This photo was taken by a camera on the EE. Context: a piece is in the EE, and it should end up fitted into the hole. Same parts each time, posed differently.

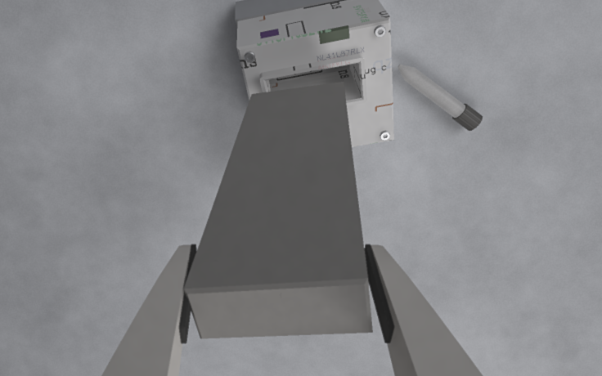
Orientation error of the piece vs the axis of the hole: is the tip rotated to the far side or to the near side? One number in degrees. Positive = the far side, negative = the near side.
+9
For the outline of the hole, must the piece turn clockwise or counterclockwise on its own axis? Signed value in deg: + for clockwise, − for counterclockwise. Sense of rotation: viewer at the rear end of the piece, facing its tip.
-1
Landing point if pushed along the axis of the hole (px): (297, 91)
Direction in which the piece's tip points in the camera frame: [0.12, -0.49, 0.86]
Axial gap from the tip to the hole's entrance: 13.2 mm

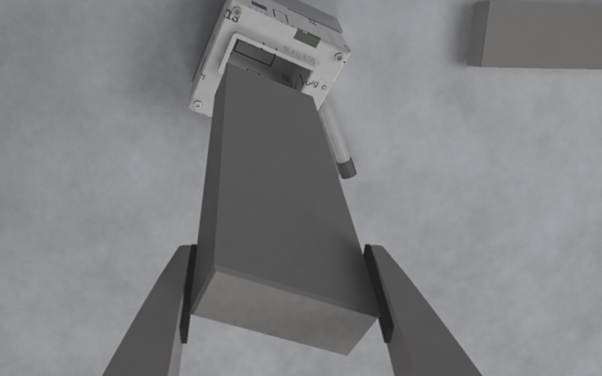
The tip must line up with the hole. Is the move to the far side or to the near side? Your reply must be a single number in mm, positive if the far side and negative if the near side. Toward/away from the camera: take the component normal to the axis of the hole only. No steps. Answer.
+6.4
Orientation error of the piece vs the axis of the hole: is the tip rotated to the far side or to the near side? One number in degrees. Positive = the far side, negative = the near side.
+1
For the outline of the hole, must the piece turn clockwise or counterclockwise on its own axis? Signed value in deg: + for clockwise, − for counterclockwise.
+1
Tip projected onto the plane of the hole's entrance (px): (261, 60)
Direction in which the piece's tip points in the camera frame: [-0.02, -0.53, 0.85]
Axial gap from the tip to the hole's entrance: 48.5 mm

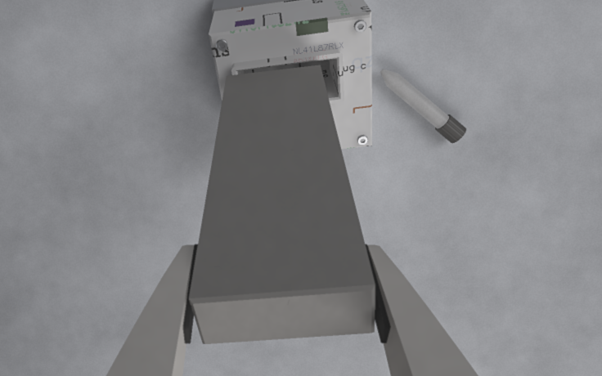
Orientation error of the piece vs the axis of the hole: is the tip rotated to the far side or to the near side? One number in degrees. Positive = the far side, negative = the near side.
0
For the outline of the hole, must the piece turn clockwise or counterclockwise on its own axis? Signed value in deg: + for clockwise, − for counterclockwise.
-1
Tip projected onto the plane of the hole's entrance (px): (274, 86)
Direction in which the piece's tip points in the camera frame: [0.02, -0.56, 0.83]
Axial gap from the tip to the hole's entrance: 0.4 mm

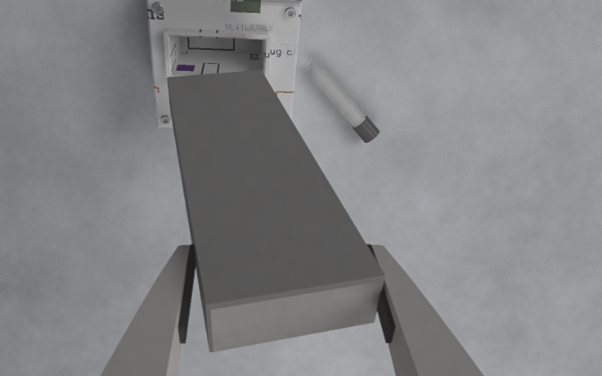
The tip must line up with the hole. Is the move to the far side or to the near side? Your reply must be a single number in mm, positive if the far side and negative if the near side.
-8.3
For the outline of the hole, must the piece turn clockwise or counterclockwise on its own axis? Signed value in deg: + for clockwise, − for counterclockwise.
+2
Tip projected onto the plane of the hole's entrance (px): (217, 73)
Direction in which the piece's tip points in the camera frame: [-0.21, -0.55, 0.81]
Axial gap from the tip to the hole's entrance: 20.3 mm

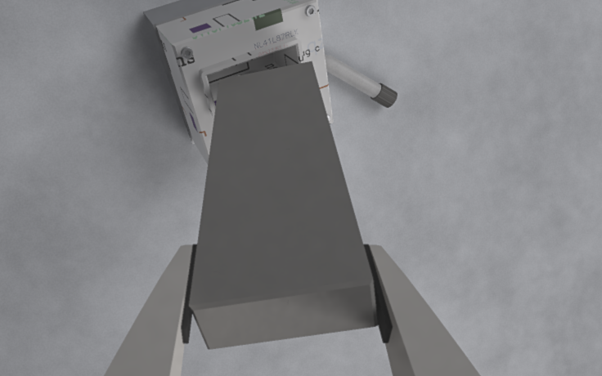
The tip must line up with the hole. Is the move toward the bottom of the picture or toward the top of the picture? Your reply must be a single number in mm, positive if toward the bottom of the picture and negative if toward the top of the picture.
-1.1
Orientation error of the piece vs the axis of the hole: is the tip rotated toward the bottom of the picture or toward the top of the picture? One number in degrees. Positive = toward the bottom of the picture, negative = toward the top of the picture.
-4
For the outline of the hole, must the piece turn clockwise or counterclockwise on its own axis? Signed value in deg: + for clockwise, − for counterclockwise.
0
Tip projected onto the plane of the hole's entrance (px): (262, 80)
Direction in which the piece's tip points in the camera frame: [-0.01, -0.56, 0.83]
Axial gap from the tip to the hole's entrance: 8.5 mm

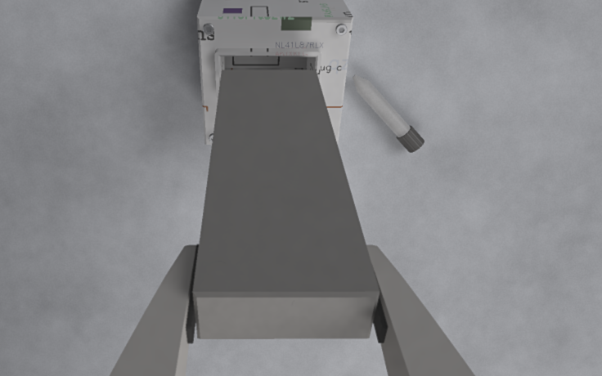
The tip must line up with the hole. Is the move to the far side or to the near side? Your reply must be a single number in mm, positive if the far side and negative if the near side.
0.0
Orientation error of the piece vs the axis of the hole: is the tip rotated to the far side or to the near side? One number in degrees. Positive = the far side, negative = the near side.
0
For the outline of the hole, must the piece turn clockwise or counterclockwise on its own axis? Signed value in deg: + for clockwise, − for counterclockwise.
0
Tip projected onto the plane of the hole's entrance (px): (267, 76)
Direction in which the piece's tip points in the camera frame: [-0.01, -0.56, 0.83]
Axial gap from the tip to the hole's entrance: 12.2 mm

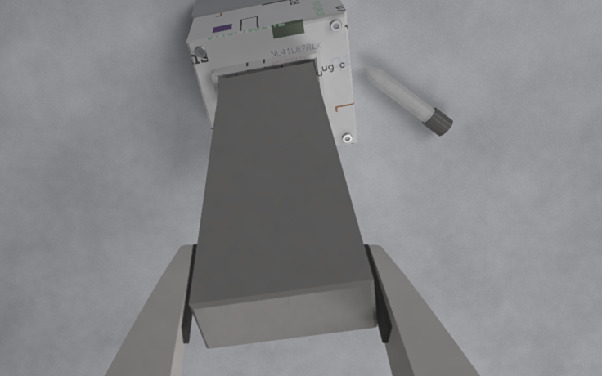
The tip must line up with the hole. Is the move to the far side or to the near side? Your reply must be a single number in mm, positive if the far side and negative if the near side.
+1.1
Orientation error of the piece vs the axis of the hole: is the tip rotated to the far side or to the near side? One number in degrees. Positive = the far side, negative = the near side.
0
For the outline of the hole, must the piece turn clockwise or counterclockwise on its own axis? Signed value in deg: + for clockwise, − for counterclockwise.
0
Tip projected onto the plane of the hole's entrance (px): (268, 85)
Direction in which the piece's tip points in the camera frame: [-0.01, -0.56, 0.83]
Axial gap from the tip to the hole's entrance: 1.5 mm

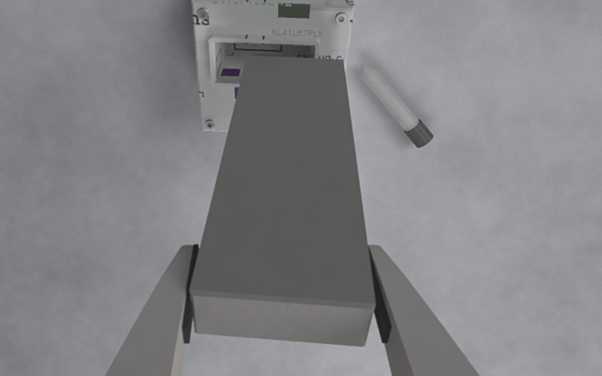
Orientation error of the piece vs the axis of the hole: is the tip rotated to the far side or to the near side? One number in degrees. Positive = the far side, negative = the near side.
0
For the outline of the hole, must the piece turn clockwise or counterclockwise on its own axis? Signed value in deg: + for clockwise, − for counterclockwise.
0
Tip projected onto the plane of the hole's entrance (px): (294, 67)
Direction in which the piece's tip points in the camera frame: [0.09, -0.61, 0.79]
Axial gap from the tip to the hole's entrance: 7.0 mm
